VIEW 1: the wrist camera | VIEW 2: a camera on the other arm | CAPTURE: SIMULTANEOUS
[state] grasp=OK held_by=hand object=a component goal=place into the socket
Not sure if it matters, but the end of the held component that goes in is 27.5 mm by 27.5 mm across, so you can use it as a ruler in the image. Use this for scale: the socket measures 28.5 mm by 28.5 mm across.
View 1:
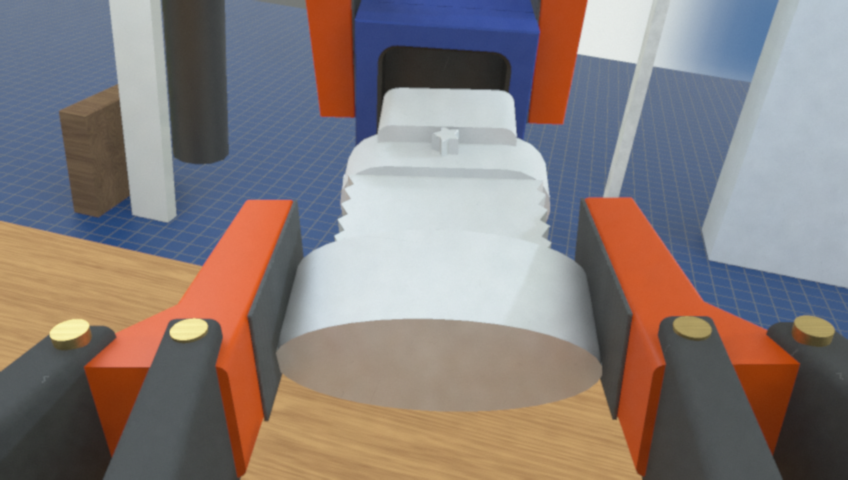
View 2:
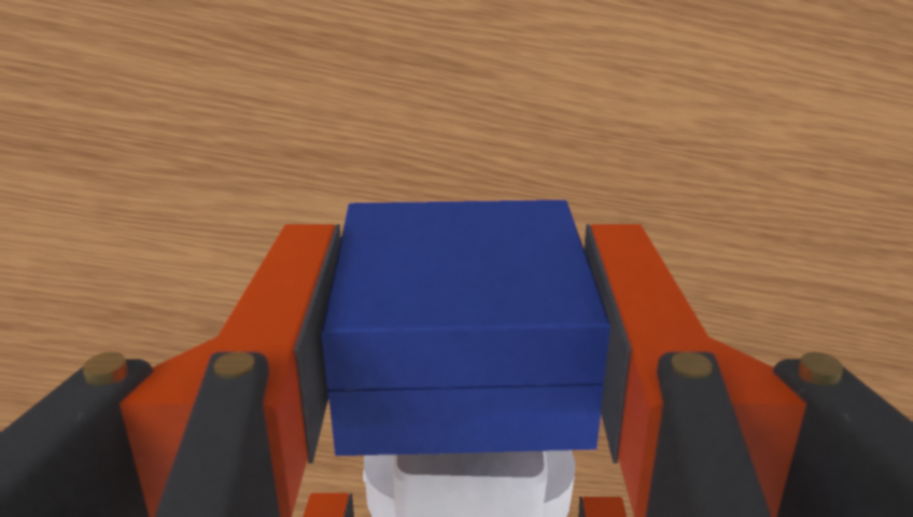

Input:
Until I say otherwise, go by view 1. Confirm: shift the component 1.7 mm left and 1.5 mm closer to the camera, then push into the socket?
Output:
Not yet. Swing the component's rear end 7° closer to the camera, pivoting on its leading end. Roll it 3° clockwise, as seen from its rear end. Then make that move, and push it straight in.
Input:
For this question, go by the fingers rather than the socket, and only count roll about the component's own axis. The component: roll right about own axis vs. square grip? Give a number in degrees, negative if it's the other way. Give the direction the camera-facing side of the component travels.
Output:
+1
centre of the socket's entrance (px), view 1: x=441, y=111
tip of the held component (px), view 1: x=447, y=140
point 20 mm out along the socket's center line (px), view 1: x=440, y=151
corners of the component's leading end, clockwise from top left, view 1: x=387, y=87, x=511, y=90, x=502, y=188, x=391, y=185
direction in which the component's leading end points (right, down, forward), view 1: [0.05, -0.67, 0.74]
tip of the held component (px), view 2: x=470, y=418
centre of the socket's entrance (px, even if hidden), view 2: x=462, y=372
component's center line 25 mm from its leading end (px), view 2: x=468, y=500
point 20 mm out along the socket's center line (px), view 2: x=461, y=455
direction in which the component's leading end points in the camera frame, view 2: [0.02, -0.80, -0.60]
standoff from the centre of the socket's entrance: 12.1 mm
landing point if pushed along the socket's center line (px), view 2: x=471, y=367
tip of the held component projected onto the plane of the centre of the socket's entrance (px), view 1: x=448, y=116
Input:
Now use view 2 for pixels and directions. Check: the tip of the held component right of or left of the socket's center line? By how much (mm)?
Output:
right, 1.7 mm
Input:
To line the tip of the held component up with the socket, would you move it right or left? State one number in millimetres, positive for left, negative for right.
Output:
+1.7
